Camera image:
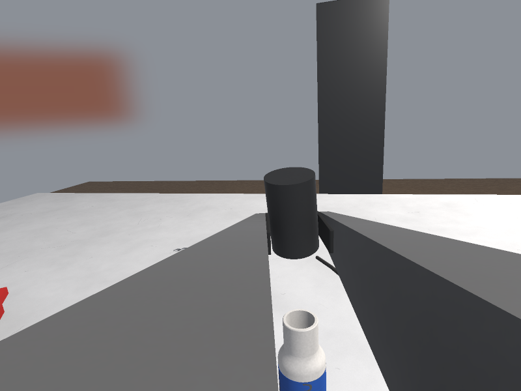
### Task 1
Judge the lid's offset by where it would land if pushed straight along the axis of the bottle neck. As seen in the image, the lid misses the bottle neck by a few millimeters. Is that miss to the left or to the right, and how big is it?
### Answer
To the left, 1 mm
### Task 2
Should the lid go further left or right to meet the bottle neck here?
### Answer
right
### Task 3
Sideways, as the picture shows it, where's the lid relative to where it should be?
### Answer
Too far left
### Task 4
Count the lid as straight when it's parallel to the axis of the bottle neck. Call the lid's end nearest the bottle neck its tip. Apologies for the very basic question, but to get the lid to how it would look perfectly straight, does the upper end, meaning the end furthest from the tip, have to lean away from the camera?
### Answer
Yes
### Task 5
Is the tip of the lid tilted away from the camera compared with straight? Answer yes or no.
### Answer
yes
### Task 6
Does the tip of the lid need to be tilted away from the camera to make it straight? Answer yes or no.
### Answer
no
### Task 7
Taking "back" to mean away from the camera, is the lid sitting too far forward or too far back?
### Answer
too far back
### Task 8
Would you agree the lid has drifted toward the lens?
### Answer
No
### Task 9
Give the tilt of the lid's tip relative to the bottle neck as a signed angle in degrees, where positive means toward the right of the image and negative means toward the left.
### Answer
+3°
